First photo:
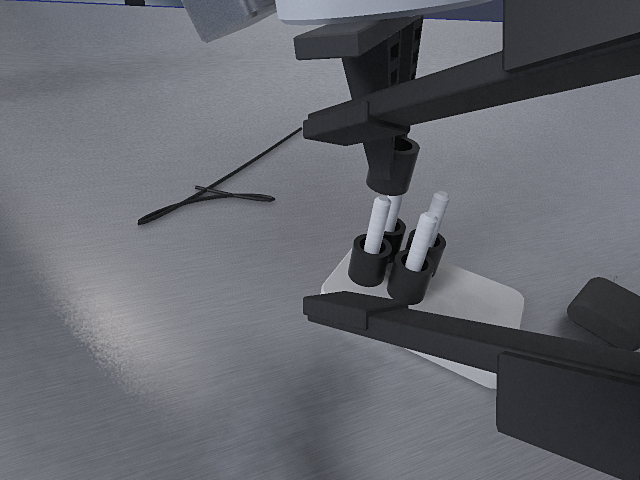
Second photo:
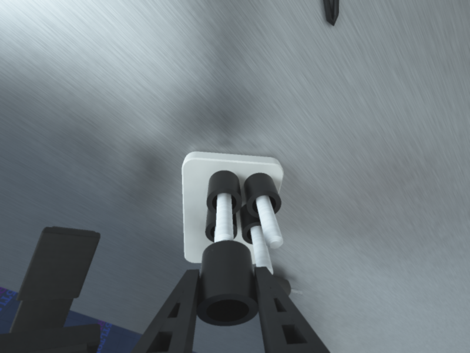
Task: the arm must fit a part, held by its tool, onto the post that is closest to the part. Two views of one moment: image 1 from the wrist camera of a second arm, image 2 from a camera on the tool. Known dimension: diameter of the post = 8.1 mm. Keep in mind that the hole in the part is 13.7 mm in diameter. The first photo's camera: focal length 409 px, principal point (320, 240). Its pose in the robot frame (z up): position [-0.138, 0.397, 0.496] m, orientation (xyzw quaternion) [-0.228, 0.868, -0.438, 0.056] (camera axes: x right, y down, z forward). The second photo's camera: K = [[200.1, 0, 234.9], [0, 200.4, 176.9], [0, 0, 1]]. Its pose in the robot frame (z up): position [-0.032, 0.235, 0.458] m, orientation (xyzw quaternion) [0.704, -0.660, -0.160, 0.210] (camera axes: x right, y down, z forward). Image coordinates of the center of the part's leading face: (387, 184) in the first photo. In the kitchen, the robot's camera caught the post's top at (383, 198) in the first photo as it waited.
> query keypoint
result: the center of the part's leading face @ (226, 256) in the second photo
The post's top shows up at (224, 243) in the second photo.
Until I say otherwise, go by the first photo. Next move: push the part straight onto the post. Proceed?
Yes. It's lined up and straight, so slide it straight on.
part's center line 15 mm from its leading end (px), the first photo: (394, 155)
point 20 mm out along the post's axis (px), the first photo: (392, 159)
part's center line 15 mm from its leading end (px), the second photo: (227, 293)
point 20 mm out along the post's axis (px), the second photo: (224, 288)
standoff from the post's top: 6.9 mm
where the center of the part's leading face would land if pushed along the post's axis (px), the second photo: (226, 243)
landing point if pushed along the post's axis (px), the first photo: (384, 197)
